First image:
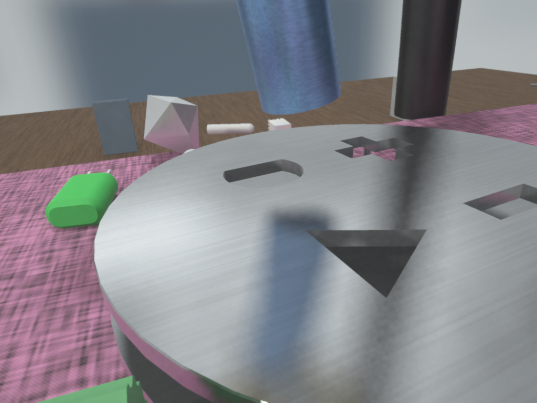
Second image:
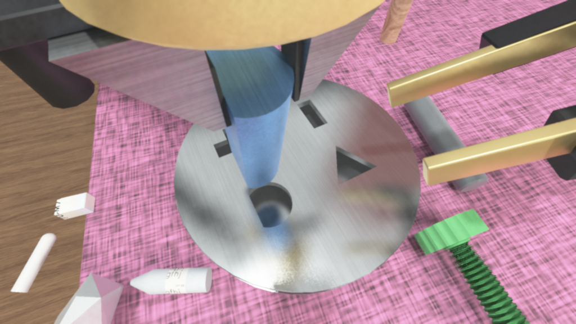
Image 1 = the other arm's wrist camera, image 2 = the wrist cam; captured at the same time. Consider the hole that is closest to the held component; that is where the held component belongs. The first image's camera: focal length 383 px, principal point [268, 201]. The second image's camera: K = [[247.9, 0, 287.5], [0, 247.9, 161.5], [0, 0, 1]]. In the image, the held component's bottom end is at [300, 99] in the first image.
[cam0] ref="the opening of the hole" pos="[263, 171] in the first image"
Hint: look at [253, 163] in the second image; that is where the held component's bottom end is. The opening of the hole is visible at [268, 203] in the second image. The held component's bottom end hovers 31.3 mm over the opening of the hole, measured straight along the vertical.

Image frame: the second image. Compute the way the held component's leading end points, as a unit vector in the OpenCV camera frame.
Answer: [-0.10, 0.36, 0.93]
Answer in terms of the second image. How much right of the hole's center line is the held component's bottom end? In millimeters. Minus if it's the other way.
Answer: -5.2
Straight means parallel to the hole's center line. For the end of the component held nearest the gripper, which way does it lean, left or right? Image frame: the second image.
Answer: right
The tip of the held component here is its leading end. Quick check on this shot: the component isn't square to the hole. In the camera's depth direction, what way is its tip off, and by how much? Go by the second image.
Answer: Away from the camera, 11°
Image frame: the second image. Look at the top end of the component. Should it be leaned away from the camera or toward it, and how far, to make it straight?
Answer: Away from the camera, 11 degrees
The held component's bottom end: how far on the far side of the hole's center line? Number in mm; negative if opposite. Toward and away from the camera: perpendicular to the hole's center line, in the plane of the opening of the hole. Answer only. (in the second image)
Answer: 20.6
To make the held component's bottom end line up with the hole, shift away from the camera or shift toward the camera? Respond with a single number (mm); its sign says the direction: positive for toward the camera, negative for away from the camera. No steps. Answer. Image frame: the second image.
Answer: 20.6
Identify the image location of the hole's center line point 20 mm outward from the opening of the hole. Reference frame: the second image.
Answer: [266, 193]
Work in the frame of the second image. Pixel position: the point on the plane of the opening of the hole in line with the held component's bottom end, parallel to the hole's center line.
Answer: [257, 182]
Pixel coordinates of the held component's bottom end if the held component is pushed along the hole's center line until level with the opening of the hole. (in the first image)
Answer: [301, 163]
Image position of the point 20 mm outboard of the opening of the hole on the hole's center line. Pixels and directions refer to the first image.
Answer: [261, 130]
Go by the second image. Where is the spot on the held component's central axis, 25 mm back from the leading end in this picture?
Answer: [251, 149]
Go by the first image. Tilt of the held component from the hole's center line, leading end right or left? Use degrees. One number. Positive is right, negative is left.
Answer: 10
